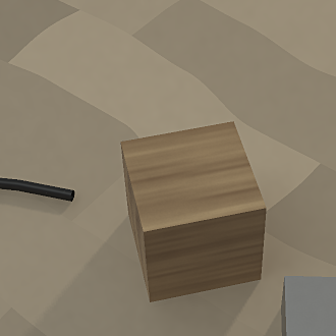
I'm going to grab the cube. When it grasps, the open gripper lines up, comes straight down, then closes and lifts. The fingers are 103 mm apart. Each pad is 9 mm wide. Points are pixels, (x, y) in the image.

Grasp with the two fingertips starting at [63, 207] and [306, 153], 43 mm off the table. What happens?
It's held firmly, and lifts cleanly.
